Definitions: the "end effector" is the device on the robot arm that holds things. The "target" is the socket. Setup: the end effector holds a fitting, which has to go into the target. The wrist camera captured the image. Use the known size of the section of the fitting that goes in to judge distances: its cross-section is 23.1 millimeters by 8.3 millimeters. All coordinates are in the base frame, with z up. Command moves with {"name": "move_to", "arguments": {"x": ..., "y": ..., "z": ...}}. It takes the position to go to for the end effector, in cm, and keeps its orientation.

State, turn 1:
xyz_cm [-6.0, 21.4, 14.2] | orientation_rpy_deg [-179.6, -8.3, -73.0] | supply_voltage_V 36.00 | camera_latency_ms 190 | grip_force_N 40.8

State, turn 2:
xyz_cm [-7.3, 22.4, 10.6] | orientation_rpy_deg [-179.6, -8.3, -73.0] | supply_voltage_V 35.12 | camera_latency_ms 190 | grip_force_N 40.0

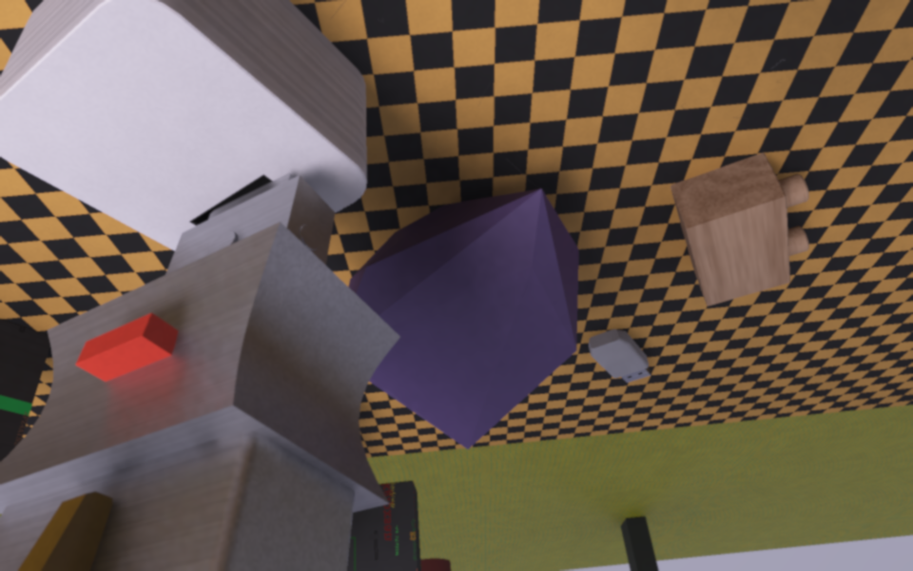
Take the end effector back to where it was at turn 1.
{"name": "move_to", "arguments": {"x": -6.0, "y": 21.4, "z": 14.2}}

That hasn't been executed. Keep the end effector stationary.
{"name": "move_to", "arguments": {"x": -7.3, "y": 22.4, "z": 10.6}}

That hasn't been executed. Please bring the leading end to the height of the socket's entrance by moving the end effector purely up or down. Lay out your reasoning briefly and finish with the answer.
Now at [-7.3, 22.4, 10.6]
Move by [0.0, 0.0, -0.1]
x: -7.3 + 0.0 = -7.3
y: 22.4 + 0.0 = 22.4
z: 10.6 - 0.1 = 10.5
So: {"name": "move_to", "arguments": {"x": -7.3, "y": 22.4, "z": 10.5}}
